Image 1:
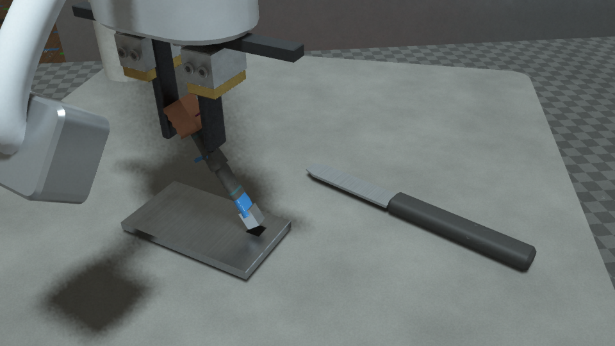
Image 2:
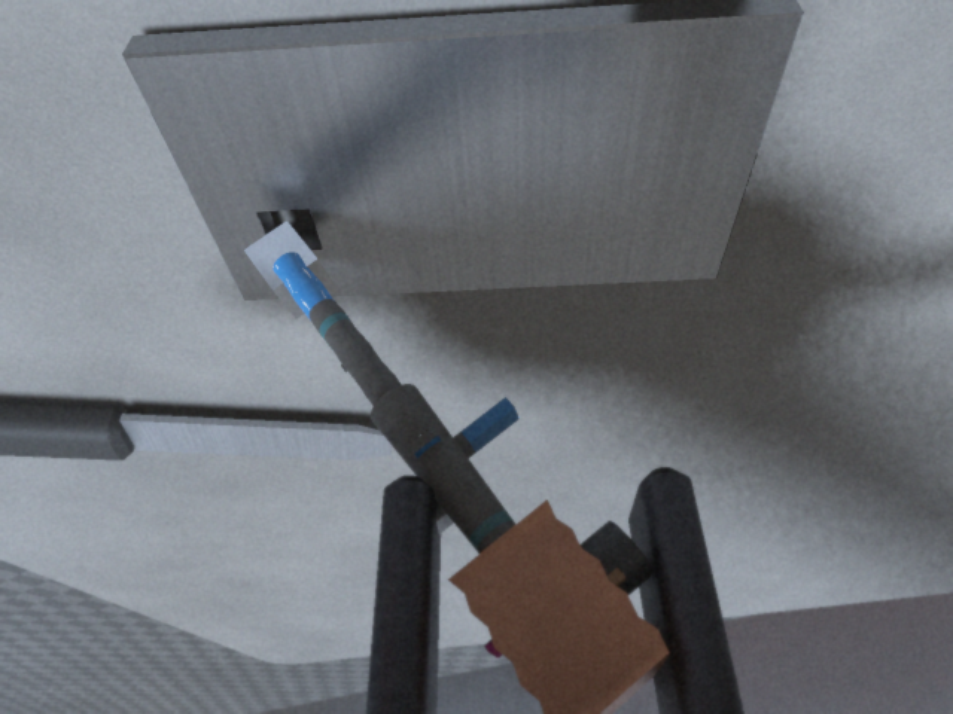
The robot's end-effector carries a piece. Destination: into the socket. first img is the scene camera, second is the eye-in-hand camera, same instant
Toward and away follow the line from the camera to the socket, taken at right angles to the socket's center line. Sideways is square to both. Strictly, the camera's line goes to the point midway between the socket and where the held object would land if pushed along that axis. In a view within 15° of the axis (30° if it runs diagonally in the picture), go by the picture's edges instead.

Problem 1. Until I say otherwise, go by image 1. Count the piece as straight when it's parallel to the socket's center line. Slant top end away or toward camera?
toward

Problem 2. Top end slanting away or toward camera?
away

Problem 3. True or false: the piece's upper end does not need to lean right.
false

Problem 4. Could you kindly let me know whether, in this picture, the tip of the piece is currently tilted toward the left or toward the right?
The tip is tilted toward the right.

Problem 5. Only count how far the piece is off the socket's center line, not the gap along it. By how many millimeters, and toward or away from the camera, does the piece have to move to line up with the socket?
1.3 mm away from the camera.

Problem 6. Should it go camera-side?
No.

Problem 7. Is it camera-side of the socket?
Yes.
